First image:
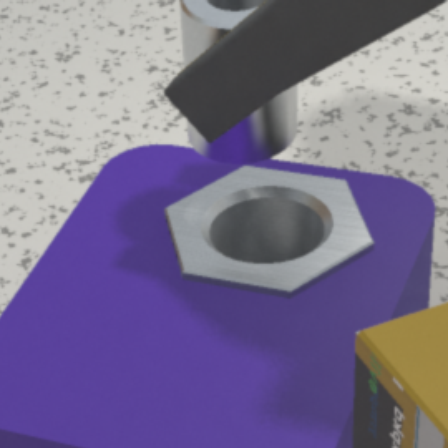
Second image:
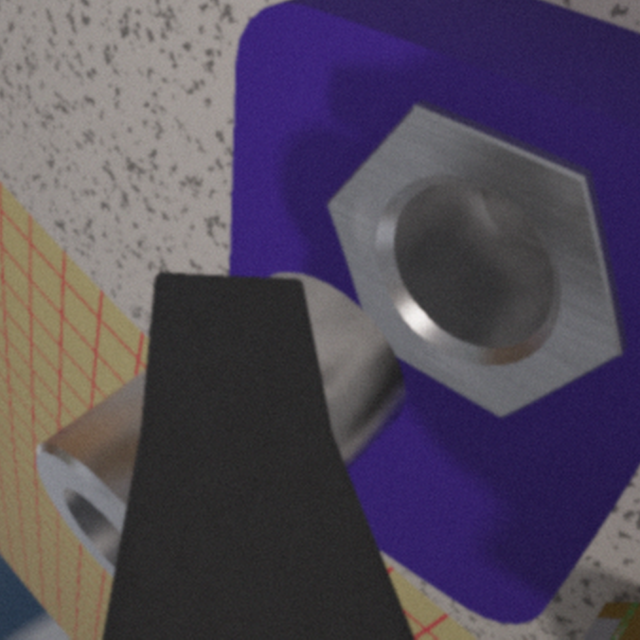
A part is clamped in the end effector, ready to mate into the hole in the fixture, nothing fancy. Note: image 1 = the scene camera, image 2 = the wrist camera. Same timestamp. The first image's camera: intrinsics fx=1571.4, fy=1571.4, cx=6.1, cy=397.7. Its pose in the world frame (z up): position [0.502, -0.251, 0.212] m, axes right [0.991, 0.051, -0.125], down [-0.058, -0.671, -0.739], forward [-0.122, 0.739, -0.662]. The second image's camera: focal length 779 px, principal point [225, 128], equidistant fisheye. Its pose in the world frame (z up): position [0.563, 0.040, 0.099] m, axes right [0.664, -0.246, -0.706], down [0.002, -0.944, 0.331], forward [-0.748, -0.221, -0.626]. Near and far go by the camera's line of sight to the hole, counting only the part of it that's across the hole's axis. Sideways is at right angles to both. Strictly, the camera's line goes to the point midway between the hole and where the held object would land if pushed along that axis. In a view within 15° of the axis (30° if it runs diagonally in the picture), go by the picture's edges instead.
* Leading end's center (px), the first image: [242, 130]
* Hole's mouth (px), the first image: [266, 223]
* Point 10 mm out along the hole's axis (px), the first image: [265, 180]
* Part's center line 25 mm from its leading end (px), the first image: [238, 13]
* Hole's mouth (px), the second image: [463, 275]
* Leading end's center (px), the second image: [323, 356]
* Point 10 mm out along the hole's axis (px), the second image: [416, 317]
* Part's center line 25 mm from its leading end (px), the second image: [141, 512]
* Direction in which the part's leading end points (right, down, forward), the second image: [0.69, -0.40, 0.61]
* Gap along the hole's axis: 20.9 mm
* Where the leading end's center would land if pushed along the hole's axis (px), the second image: [433, 264]
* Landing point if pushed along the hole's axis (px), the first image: [245, 222]
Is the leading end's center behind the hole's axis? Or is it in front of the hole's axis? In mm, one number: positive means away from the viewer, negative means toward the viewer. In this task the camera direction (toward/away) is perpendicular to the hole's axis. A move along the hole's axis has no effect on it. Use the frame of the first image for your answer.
0.7
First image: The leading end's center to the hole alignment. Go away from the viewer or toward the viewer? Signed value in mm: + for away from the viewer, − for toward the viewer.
-0.7
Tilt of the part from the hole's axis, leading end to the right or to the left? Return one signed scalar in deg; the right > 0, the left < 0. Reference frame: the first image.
0
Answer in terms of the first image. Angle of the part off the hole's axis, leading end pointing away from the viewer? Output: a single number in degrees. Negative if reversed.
4
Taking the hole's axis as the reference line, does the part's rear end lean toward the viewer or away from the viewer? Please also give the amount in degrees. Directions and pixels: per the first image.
Toward, 4°
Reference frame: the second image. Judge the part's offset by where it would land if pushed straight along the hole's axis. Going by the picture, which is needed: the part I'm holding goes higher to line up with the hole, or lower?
lower
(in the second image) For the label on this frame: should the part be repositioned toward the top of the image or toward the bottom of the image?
Bottom
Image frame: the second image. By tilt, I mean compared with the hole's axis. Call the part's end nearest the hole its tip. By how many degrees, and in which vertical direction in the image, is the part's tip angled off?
3° up
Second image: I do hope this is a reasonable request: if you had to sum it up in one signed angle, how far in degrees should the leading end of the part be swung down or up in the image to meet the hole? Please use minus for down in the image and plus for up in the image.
-3°
